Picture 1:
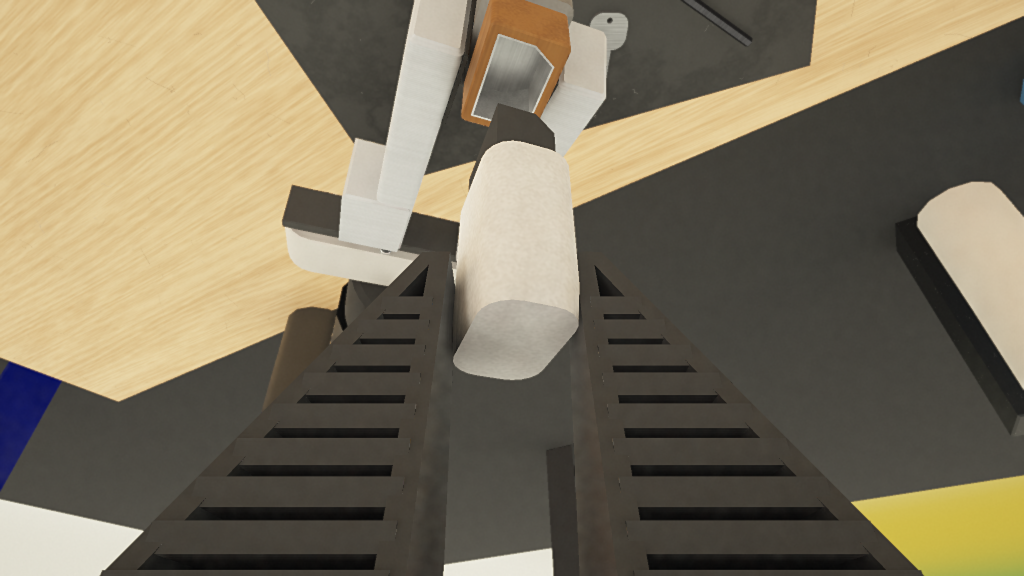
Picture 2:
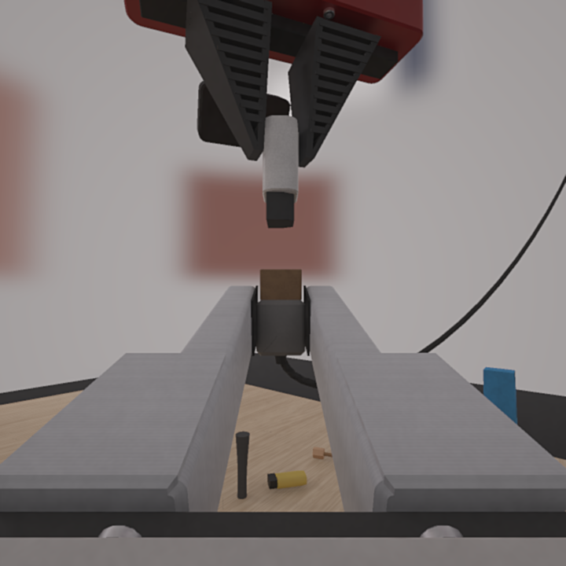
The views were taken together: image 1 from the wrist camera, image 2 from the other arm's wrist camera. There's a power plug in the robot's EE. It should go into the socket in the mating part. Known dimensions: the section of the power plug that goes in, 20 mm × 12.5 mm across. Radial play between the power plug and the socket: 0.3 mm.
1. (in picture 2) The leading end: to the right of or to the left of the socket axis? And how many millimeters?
0 mm
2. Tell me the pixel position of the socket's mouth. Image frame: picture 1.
[513, 86]
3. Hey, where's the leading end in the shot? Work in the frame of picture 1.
[512, 150]
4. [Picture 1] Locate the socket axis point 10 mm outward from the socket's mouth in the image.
[513, 113]
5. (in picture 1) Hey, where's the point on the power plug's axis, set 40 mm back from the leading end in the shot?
[512, 319]
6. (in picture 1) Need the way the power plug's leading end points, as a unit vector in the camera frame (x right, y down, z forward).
[0.00, -0.81, 0.59]
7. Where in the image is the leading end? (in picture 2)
[280, 224]
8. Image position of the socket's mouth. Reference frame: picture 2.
[280, 271]
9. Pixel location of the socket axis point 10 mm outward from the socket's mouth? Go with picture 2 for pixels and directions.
[280, 249]
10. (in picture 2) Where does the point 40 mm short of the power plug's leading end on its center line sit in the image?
[280, 139]
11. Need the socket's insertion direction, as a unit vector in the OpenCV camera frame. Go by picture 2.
[0.00, 1.00, -0.01]
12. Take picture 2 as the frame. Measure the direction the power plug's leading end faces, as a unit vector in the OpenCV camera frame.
[0.00, 1.00, -0.01]
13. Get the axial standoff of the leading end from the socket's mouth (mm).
22 mm
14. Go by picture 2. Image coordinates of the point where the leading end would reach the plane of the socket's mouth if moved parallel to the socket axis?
[280, 271]
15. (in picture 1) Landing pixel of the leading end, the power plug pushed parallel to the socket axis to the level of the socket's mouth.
[512, 86]
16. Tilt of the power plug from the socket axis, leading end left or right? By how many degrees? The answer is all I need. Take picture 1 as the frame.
0 degrees
